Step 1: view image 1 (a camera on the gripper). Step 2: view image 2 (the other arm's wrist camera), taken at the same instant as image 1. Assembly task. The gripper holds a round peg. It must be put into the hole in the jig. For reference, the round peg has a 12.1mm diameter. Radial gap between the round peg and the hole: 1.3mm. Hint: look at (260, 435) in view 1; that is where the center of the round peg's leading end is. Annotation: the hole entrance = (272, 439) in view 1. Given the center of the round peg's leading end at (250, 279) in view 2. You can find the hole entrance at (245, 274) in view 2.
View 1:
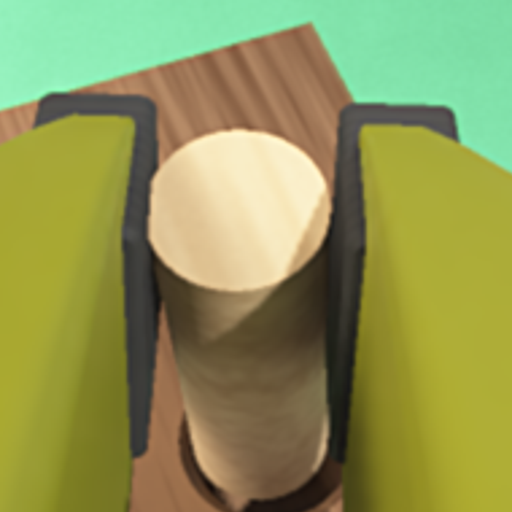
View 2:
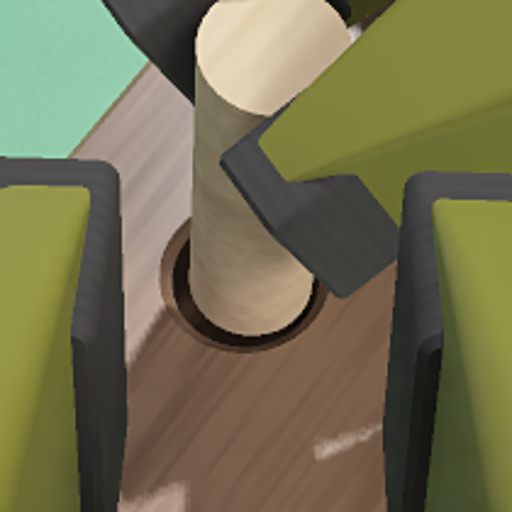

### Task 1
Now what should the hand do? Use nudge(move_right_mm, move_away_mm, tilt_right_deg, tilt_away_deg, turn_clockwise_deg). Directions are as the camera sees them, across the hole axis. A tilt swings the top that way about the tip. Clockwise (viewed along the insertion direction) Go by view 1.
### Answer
nudge(1.1, 0.0, 2, 5, 0)
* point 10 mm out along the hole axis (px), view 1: (274, 386)
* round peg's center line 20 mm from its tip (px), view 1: (250, 340)
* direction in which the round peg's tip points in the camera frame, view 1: [0.01, 0.45, 0.89]
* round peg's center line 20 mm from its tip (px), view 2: (261, 178)
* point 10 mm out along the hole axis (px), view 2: (239, 227)
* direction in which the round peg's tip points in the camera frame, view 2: [-0.08, 0.37, 0.92]
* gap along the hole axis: 0.7 mm
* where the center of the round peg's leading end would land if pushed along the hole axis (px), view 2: (251, 282)
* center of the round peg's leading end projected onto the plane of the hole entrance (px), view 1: (260, 438)

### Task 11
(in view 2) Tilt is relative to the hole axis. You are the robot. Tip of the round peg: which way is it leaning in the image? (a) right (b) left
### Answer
b

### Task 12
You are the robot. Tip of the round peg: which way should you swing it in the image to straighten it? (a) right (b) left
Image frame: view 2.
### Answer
a
